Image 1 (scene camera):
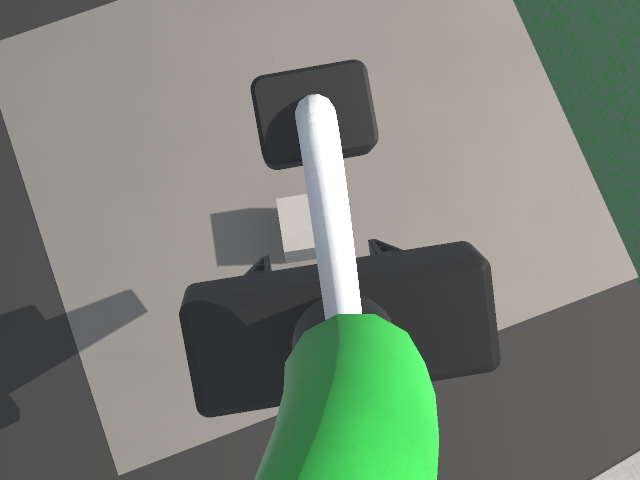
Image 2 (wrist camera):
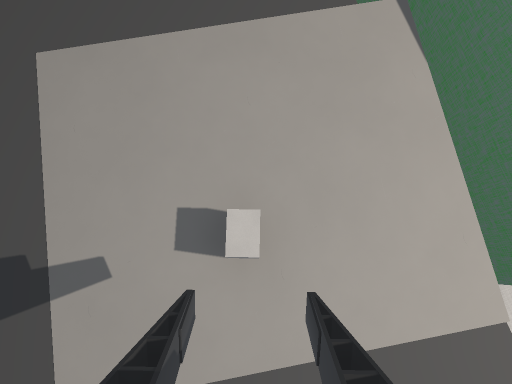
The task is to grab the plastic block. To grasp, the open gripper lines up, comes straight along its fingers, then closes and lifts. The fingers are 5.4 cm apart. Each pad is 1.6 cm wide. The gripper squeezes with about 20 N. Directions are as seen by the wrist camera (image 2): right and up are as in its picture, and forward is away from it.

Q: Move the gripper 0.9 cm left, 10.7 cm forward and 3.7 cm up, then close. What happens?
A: It's held firmly, and lifts cleanly.
